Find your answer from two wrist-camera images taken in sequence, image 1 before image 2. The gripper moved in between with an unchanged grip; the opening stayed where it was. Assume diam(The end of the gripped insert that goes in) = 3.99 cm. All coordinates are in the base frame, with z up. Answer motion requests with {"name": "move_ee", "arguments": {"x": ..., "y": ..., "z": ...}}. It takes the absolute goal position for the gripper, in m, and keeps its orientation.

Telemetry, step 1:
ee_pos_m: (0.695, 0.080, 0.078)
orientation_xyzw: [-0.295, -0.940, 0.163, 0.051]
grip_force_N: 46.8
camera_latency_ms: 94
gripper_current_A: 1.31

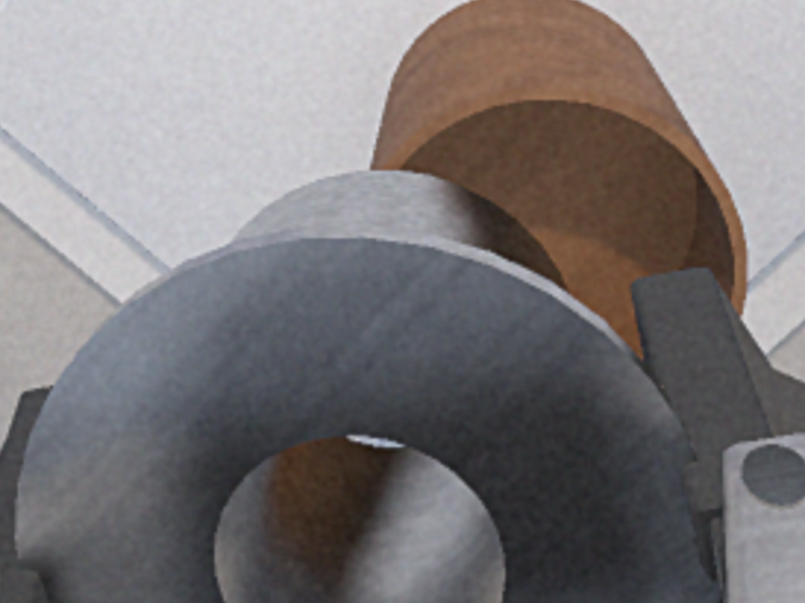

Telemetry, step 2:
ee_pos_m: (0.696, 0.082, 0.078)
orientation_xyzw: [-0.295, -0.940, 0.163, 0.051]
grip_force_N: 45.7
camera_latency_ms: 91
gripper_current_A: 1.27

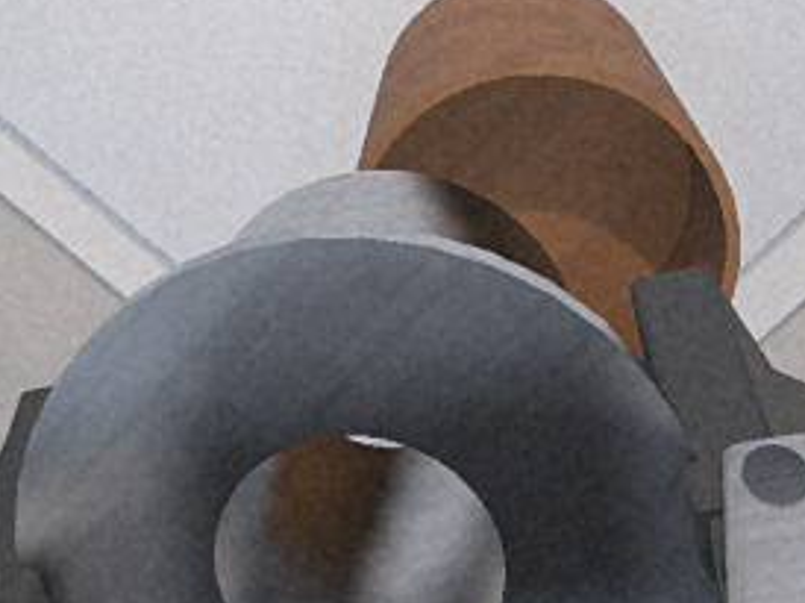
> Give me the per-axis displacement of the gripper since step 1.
(0.001, 0.002, 0.000)

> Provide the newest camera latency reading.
91 ms
